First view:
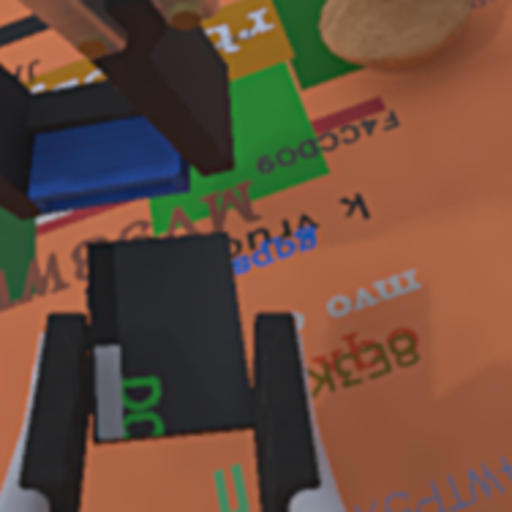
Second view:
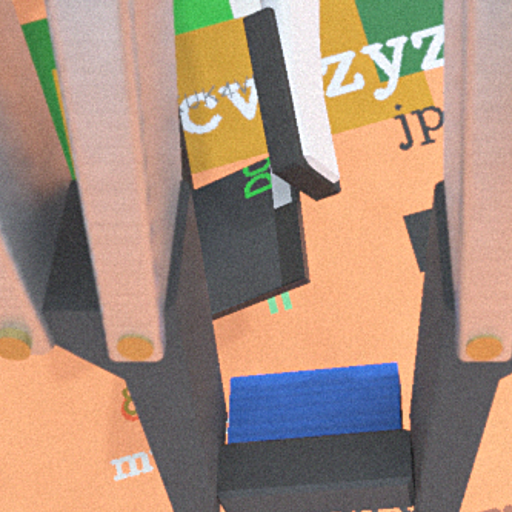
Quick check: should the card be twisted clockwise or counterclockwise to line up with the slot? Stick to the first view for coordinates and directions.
counterclockwise

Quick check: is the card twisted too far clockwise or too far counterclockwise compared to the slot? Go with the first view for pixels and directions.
clockwise

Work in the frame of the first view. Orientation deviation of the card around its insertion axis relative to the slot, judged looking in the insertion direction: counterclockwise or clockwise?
clockwise

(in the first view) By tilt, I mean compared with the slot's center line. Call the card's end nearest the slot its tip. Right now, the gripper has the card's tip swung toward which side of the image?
Left

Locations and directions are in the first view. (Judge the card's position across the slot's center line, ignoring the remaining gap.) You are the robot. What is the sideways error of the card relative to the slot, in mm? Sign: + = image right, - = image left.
+8.8 mm

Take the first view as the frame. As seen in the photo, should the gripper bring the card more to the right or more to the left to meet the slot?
It should bring it more to the left.

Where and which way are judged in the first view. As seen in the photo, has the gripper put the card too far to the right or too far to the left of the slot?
It has put it too far to the right.

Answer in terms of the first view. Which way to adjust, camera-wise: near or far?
Far.

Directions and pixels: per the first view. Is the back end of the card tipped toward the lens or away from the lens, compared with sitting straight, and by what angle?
Toward the lens, 1.6°

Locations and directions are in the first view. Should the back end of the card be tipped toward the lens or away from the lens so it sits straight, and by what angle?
Away from the lens, 1.6°

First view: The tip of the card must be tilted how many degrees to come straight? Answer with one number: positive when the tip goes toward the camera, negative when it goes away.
+1.6°
